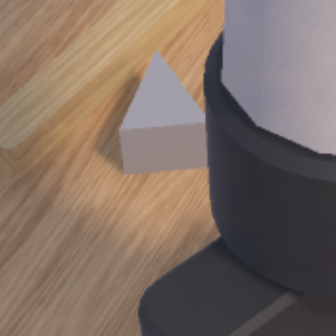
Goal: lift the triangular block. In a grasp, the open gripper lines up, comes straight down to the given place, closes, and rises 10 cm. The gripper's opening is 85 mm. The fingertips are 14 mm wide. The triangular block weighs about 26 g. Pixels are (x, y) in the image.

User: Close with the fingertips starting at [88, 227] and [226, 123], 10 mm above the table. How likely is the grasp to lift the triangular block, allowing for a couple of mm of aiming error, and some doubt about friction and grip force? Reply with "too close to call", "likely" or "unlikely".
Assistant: too close to call
